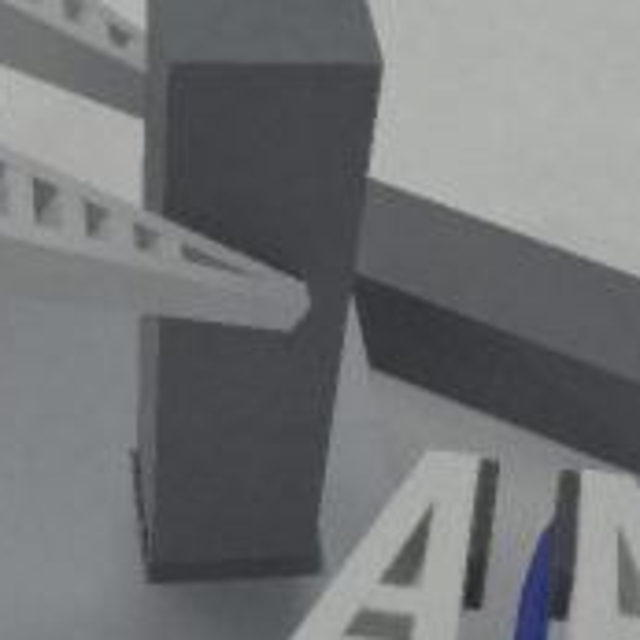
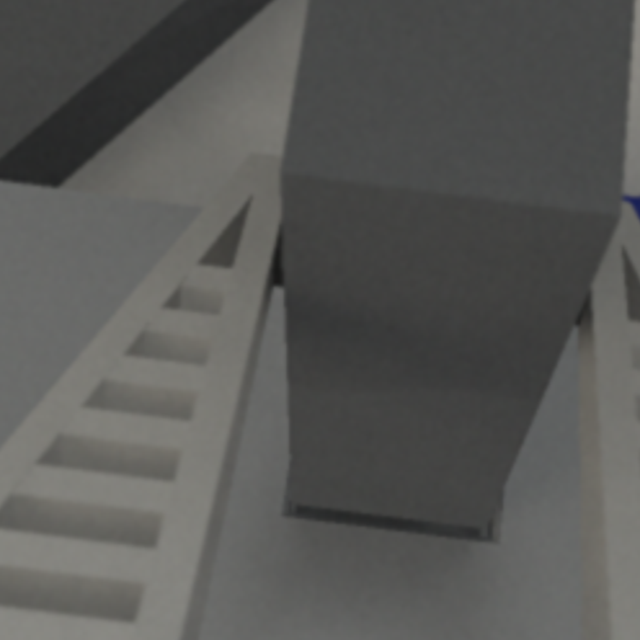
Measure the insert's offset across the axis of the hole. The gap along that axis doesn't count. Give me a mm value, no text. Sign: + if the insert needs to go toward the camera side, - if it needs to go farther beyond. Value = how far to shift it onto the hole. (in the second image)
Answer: -0.7
